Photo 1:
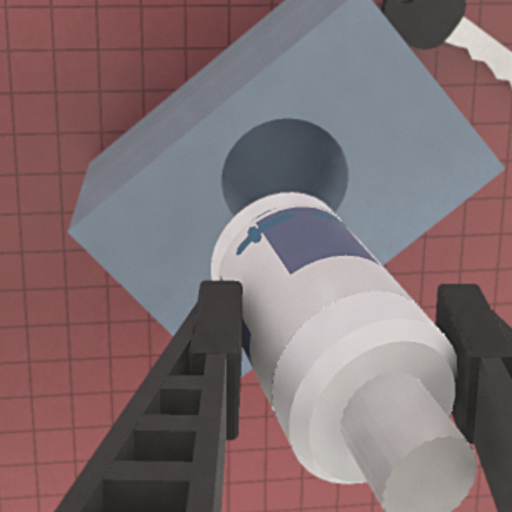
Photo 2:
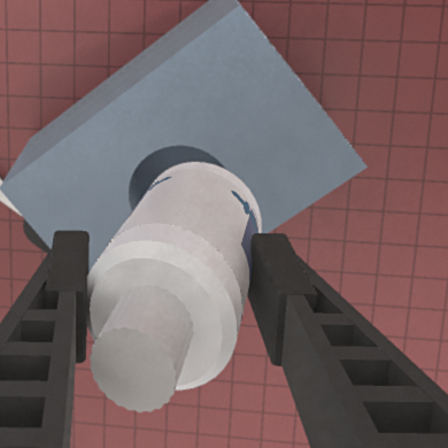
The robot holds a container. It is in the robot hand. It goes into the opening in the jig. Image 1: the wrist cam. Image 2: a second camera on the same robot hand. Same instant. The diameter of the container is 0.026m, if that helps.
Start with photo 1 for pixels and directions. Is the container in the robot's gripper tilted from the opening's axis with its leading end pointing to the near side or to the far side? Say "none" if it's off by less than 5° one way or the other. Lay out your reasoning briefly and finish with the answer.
If it were straight, the container would be seen about 29° from end-on
It's seen about 36° from end-on
Its back end leans 36 - 29 = 7° to the far side, so its leading end points to the near side
Answer: Near side
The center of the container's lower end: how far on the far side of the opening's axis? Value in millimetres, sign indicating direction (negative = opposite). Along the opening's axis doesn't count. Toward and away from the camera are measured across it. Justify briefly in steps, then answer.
Photo 1: leading end at (275, 252), opening at (285, 179)
Photo 2: leading end at (203, 215), opening at (180, 195)
Let g be the gap along the axis, d the offset away from photo 1's camera, and s the offset to the right in photo 1
s ≈ -5.8 mm
In photo 1 it looks 12.1 mm out along the axis: 0.41 g + 0.91 d + 0.04 s = 12.1
In photo 2 it looks 4.3 mm out along the axis: 0.42 g - 0.89 d + 0.19 s = 4.3
Solving: g = 21.3 mm, d = 4.0 mm
Answer: 4.0
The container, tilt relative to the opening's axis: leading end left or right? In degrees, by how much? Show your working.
Leading end at (275, 252)
50 mm back along its center line: (410, 452)
If it were straight, that would be at (323, 452)
The difference has a component of 84.3 px right
At about 8.03 px/mm, that's 84.3 / 8.03 = 10.5 mm
Its back end leans asin(10.5 / 50) = 12° that way, so its leading end points left
Answer: Left, 12°
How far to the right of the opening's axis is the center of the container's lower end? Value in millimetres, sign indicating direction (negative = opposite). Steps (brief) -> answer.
Leading end at (275, 252), opening at (285, 179)
Gap along the axis ≈ 21.1 mm
Pushed straight in, it lands at (263, 203)
Its miss has a component of 27.4 px left
Scale that way ≈ 4.71 px/mm
Offset = 27.4 / 4.71 = 5.8 mm
Answer: -5.8
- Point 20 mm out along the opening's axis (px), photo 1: (299, 222)
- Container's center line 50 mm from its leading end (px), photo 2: (141, 349)
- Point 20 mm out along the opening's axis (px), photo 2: (181, 233)
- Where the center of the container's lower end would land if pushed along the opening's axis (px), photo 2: (199, 176)
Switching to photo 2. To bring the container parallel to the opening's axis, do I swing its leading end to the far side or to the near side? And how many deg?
Near side, 4°
